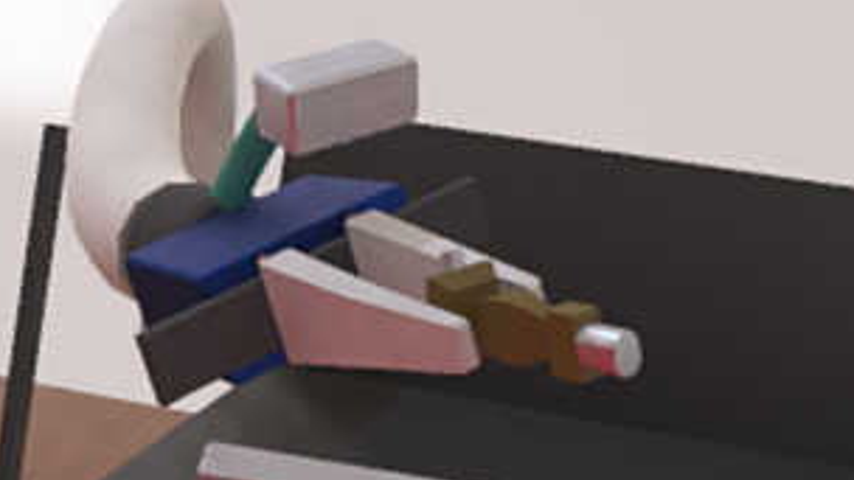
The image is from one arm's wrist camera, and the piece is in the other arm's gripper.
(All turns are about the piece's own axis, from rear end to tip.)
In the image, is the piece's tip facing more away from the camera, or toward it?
Toward
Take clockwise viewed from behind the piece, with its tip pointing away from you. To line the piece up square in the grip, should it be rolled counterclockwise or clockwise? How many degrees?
9° clockwise
